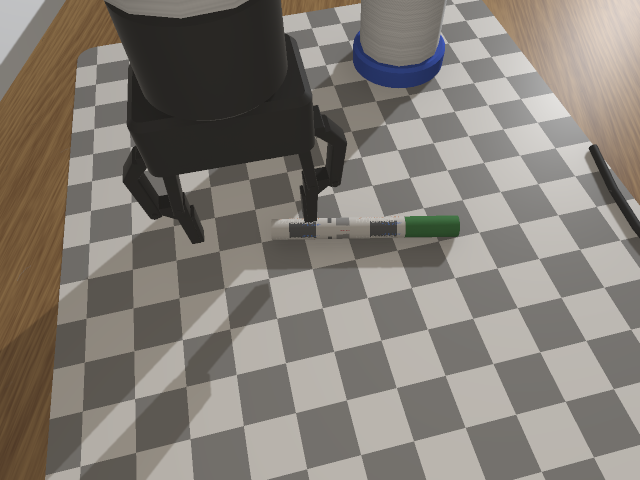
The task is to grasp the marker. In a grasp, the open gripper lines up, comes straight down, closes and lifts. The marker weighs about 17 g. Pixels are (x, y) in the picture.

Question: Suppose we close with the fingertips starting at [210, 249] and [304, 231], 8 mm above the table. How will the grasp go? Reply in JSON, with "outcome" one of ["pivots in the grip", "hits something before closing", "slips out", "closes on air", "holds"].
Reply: {"outcome": "hits something before closing"}
